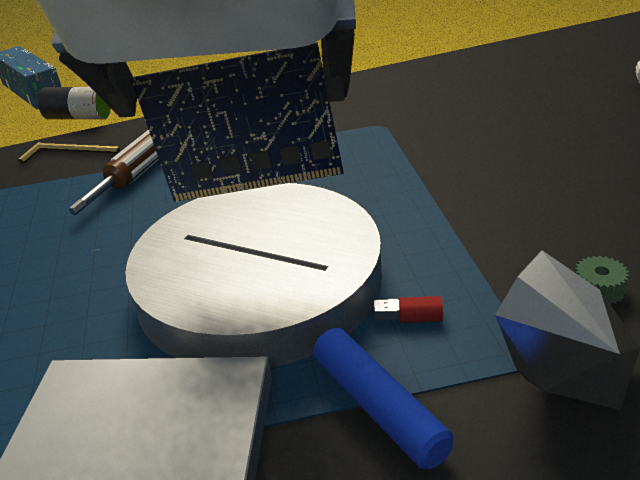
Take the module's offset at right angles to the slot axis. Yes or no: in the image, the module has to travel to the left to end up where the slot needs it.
Yes
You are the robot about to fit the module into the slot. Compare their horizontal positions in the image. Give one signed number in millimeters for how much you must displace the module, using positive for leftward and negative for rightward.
+8 mm
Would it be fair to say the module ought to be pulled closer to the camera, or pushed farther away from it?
pushed
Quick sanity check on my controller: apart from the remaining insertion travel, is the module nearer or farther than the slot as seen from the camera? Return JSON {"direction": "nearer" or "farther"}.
{"direction": "nearer"}
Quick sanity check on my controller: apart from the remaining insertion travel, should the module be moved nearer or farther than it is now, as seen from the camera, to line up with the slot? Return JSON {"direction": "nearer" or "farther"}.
{"direction": "farther"}
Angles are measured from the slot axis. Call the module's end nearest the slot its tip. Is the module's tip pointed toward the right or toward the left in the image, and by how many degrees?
Toward the right, 5°
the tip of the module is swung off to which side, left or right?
right
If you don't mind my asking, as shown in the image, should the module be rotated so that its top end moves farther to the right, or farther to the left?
Its top end should move 5° farther to the right.
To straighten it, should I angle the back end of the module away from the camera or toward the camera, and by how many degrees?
Toward the camera, 4 degrees
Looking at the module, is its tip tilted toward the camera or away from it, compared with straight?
toward
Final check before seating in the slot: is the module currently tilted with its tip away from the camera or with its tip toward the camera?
It is tilted with its tip 4° toward the camera.
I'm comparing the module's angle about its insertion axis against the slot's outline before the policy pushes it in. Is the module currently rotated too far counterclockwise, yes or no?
Yes.
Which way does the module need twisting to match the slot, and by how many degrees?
Clockwise, 25°
